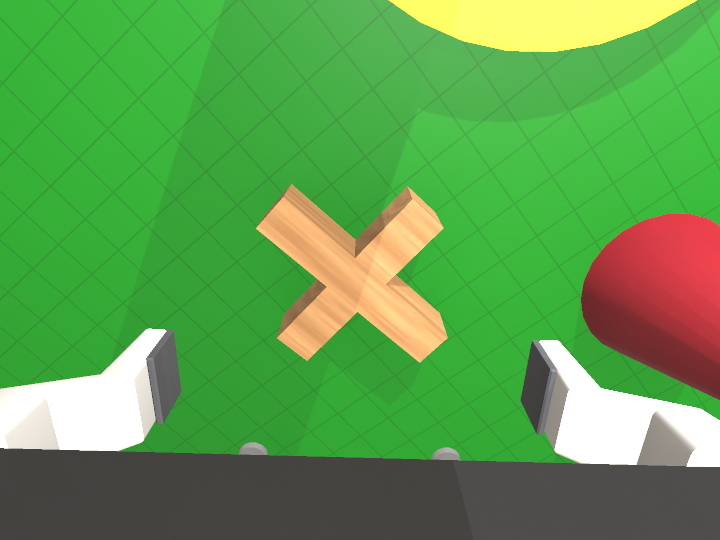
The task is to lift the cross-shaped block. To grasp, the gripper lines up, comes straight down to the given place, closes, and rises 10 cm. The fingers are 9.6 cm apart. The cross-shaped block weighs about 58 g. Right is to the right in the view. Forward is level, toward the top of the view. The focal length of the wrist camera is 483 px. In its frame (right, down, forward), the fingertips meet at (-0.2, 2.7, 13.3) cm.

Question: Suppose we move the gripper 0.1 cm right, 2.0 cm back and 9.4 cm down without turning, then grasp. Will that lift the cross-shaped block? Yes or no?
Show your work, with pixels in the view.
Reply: Open fingertips: (255, 287) and (458, 293)
Their height above the table: 3.0 cm
Way in: clear.
Between the pads: nothing. They close 0.3 cm short of it.
Answer: No

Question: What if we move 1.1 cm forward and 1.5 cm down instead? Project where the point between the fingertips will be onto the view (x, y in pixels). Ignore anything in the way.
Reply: (353, 305)

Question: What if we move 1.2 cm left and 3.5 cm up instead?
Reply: (290, 461)

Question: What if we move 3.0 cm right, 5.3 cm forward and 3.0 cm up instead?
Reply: (517, 206)
